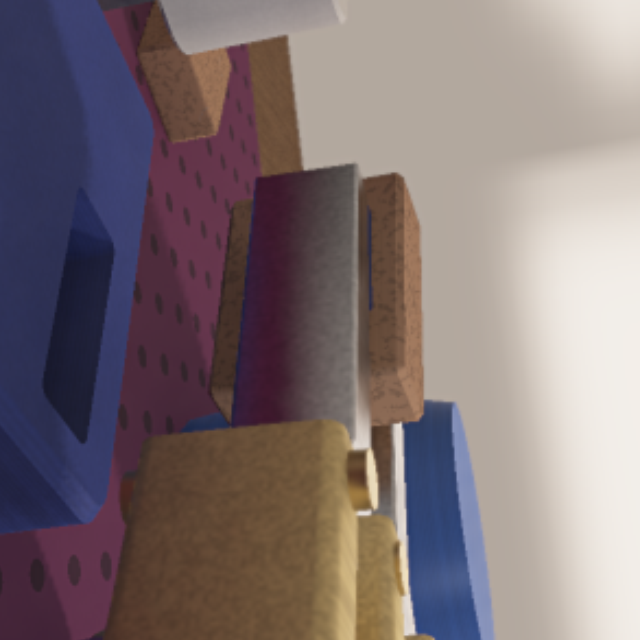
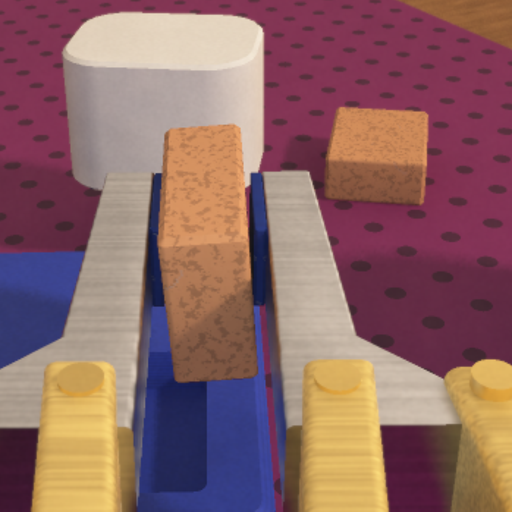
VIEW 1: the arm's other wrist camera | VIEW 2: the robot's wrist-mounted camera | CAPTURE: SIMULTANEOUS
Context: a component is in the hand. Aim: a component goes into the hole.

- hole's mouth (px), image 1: [82, 310]
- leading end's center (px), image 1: [233, 317]
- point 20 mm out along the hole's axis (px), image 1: [248, 283]
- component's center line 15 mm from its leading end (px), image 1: [355, 298]
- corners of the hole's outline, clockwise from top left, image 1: [79, 181], [115, 245], [85, 449], [40, 390]
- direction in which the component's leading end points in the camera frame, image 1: [-0.95, 0.15, 0.27]
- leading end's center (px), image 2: [215, 313]
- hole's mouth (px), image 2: [164, 415]
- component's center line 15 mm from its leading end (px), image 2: [206, 221]
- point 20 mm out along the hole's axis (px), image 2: [158, 296]
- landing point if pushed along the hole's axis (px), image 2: [217, 406]
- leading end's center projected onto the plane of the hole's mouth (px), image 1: [108, 336]
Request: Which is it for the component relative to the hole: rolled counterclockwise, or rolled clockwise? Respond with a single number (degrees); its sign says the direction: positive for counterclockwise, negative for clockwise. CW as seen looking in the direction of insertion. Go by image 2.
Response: 0
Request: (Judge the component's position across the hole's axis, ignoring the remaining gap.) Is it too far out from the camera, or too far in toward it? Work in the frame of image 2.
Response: Too far out from the camera, 1 mm.
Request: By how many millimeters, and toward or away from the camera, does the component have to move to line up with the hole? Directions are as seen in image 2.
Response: 1 mm toward the camera.
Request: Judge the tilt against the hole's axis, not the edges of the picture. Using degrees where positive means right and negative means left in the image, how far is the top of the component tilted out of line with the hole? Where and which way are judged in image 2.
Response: -3°
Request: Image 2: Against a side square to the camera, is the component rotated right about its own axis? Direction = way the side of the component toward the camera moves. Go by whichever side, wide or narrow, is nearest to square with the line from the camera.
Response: no
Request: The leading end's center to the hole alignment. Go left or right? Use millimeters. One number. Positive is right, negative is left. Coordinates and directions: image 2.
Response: -8
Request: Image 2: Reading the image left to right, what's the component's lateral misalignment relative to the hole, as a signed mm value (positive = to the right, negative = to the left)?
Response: +8 mm
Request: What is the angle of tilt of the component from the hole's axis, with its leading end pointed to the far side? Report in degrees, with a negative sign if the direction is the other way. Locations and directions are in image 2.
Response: 3
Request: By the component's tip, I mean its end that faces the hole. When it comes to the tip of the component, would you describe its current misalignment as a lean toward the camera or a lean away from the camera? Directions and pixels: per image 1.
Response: Away
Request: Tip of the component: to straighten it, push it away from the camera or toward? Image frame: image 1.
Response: Toward
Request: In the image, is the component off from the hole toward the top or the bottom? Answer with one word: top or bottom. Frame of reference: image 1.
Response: bottom
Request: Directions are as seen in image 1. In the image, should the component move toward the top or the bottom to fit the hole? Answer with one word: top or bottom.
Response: top
